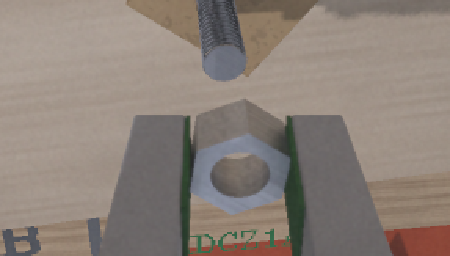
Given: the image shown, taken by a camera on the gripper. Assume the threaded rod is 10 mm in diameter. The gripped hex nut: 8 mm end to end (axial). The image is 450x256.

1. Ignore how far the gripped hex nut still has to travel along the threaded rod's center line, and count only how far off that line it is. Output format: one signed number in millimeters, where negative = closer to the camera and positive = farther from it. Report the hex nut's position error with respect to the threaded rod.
-1
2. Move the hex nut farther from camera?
Yes
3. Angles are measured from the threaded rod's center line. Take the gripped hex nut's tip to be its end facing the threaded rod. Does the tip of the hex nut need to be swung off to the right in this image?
No.
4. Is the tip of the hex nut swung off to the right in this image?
Yes.
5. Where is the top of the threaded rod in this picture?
(224, 64)
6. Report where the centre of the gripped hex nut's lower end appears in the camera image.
(236, 137)
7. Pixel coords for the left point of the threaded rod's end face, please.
(203, 67)
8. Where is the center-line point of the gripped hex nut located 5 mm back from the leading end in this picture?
(238, 159)
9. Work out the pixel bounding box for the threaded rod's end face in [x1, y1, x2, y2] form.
[202, 45, 246, 82]
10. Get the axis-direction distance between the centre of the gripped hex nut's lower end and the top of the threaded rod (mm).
21 mm
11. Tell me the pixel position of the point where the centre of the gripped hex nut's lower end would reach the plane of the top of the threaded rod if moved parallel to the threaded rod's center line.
(225, 61)
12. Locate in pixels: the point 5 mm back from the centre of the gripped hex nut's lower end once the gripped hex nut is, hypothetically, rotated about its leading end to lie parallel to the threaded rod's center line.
(240, 158)
